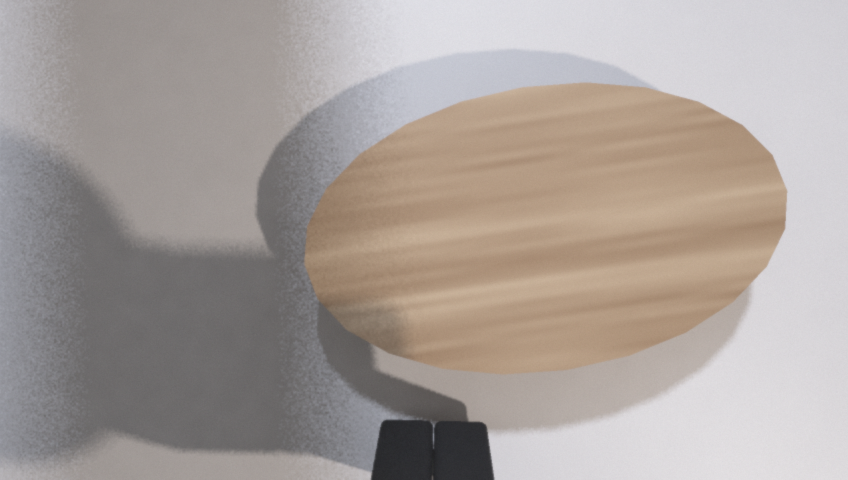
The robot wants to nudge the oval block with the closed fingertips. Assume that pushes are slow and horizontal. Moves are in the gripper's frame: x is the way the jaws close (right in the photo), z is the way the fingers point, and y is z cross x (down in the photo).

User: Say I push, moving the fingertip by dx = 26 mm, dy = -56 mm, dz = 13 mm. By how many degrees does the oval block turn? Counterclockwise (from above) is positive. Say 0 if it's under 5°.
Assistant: 0
